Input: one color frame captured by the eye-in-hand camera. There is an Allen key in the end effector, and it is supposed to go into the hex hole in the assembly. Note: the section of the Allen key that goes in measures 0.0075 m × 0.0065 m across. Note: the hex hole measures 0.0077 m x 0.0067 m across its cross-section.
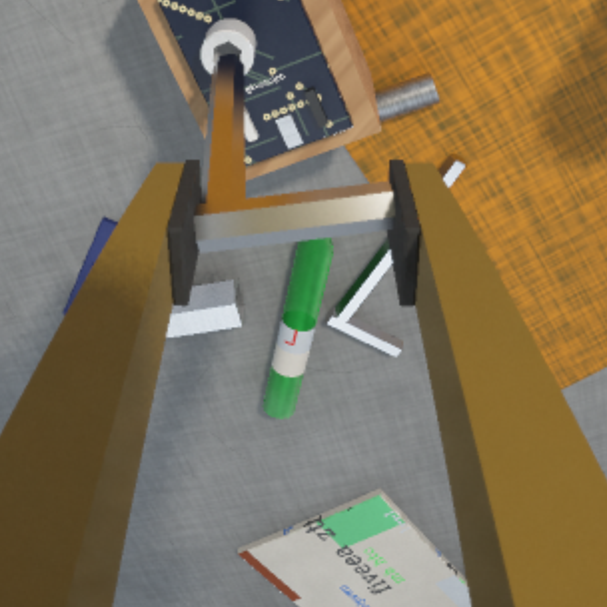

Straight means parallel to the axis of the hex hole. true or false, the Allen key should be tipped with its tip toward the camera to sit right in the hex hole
true

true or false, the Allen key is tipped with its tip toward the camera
false

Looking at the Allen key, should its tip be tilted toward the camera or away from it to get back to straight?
toward

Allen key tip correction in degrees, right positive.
4

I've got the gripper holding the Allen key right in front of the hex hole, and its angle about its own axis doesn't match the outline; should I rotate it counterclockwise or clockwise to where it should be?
Rotate it 16° counterclockwise.

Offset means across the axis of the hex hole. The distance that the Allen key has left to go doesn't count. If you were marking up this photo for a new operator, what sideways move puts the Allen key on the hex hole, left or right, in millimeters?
Left, 1.0 mm

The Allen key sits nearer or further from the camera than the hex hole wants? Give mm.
Nearer, 1.7 mm.
